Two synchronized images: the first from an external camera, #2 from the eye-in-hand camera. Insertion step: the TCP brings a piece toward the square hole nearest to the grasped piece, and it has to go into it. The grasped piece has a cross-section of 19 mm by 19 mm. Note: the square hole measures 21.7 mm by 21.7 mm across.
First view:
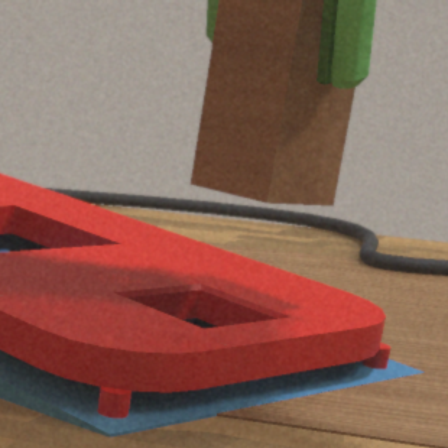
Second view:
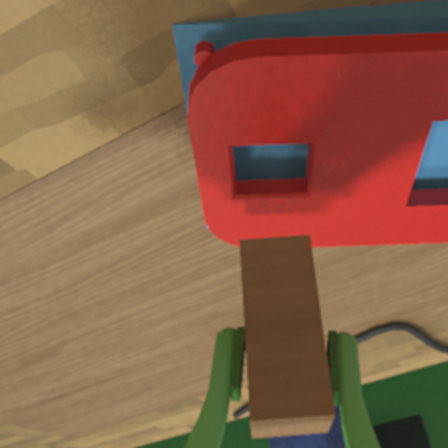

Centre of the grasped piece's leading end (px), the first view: [261, 195]
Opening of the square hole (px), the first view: [202, 304]
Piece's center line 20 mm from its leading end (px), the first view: [280, 85]
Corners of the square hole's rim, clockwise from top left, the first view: [120, 293], [201, 285], [284, 316], [203, 326]
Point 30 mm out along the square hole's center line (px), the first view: [227, 142]
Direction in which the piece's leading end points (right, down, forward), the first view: [-0.15, 0.95, 0.26]
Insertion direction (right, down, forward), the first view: [-0.13, 0.93, 0.33]
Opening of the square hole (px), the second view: [271, 173]
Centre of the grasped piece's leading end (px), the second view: [274, 254]
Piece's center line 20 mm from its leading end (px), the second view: [280, 320]
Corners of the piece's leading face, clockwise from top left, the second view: [239, 239], [310, 234], [306, 267], [242, 271]
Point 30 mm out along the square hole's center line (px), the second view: [276, 262]
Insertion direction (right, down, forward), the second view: [-0.03, -0.81, 0.59]
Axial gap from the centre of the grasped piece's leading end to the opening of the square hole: 20 mm
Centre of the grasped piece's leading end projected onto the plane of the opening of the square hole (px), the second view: [271, 197]
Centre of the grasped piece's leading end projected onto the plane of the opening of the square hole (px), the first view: [244, 299]
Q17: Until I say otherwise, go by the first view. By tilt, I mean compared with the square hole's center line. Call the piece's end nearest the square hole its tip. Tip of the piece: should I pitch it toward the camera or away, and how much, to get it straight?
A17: Away, 4°
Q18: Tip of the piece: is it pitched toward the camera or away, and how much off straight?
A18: Toward, 4°
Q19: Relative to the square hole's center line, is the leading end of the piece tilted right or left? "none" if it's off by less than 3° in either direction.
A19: none
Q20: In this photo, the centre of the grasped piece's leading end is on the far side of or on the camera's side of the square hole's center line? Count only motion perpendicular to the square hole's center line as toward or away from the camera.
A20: Far side
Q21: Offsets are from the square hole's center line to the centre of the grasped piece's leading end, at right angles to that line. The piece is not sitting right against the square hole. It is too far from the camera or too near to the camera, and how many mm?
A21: Too far from the camera, by 9 mm.
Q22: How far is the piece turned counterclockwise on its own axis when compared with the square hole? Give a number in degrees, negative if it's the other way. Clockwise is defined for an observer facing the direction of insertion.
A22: 0
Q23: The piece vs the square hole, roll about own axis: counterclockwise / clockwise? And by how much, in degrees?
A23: 0°
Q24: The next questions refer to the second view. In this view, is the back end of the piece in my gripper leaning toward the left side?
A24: No
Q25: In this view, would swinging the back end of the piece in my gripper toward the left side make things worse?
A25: No
